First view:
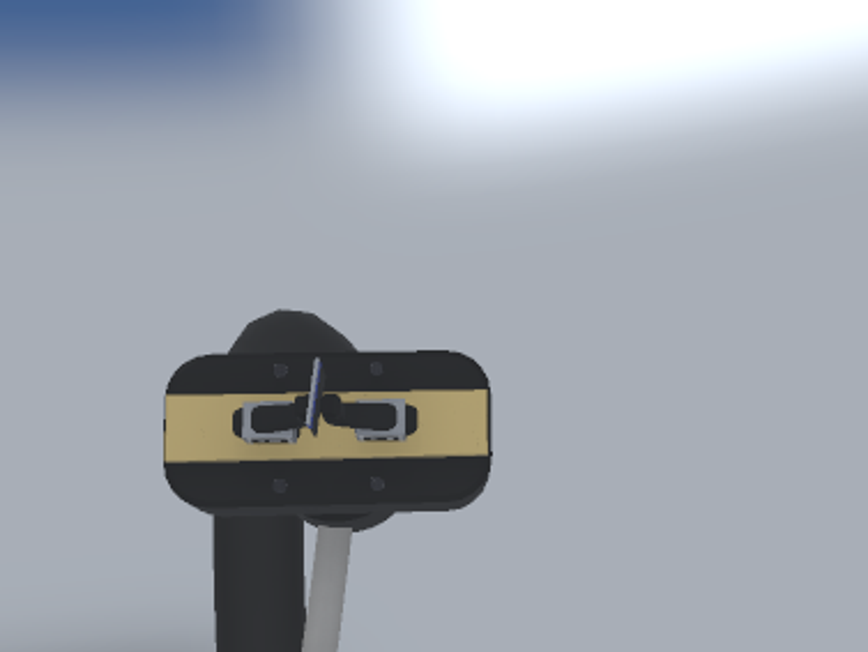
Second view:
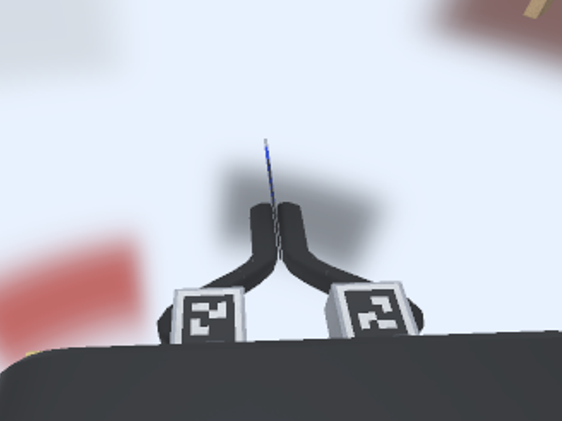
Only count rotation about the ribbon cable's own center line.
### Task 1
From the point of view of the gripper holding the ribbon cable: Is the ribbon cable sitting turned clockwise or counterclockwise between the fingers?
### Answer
counterclockwise
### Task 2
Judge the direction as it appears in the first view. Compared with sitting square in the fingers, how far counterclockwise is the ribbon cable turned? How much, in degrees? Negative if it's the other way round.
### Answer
-8
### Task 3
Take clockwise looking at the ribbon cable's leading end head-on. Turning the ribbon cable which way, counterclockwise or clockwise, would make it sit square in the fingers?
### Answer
counterclockwise
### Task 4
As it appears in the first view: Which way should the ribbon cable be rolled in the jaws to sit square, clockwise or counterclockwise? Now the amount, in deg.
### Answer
counterclockwise, 8°
